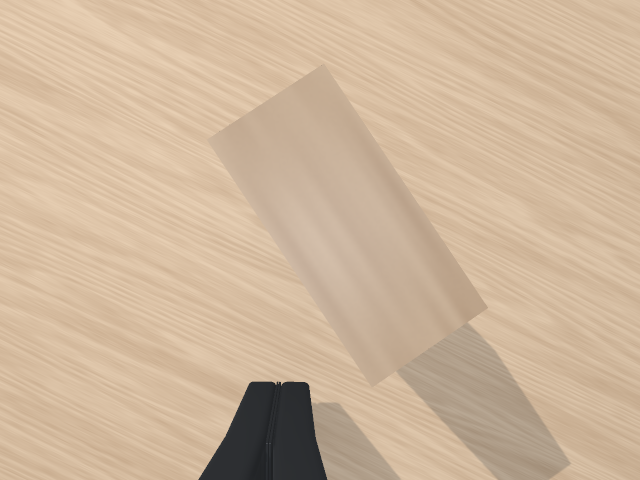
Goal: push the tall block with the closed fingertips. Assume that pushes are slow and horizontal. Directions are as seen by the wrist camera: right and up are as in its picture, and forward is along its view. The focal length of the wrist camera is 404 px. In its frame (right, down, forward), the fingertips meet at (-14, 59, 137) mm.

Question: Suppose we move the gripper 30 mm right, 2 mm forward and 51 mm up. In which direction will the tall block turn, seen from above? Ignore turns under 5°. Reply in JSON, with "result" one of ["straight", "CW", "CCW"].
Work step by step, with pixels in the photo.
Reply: The push goes from (278, 413) to (366, 263).
In the photo, it goes mostly up.
The center of mass is at (333, 234). Projected to the push's height, it's at (328, 238).
The push's line passes right of the center of mass.
Pushing up, right of the center of mass, turns it counterclockwise.
Answer: {"result": "CCW"}
